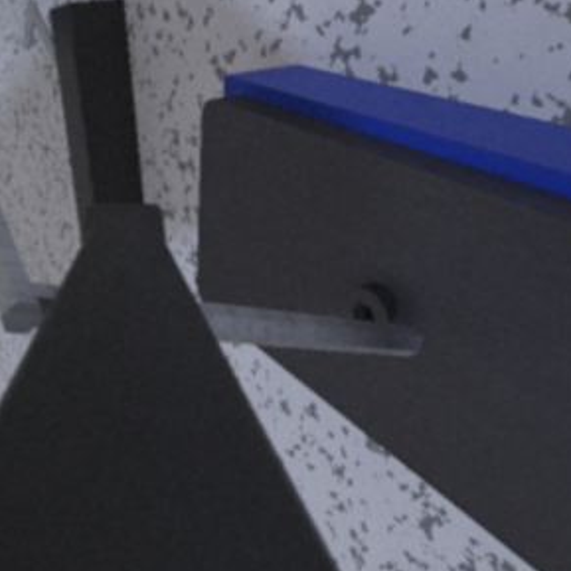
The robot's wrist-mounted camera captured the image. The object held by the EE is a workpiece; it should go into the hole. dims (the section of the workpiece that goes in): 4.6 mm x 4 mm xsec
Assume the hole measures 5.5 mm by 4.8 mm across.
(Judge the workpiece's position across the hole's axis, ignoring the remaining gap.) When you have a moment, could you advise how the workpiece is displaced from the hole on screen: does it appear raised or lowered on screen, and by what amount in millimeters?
Lowered, 6.0 mm

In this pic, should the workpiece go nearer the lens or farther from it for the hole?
Farther

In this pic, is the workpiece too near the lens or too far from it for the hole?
Too near

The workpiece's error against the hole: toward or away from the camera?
Toward

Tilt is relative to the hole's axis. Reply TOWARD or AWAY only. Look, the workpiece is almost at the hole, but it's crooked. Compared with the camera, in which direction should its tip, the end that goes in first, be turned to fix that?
TOWARD

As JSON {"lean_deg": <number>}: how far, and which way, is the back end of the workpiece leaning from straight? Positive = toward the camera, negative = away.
{"lean_deg": 13.9}

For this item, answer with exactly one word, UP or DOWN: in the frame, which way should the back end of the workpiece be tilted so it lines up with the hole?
DOWN

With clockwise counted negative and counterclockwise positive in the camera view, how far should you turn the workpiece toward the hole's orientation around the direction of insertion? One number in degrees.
+13.1°
